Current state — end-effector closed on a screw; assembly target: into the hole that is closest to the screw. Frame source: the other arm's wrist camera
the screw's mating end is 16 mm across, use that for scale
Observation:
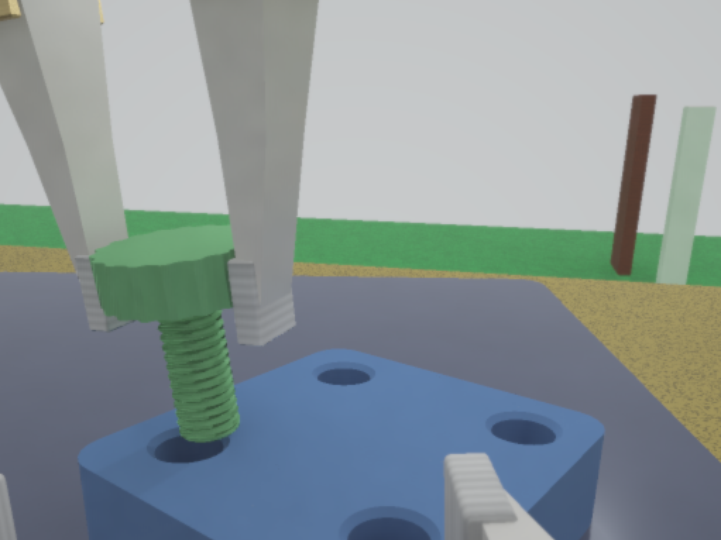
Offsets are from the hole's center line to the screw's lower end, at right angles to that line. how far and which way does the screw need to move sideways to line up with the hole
6 mm left
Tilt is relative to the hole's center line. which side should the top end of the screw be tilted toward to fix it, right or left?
right
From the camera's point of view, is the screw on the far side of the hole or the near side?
The far side
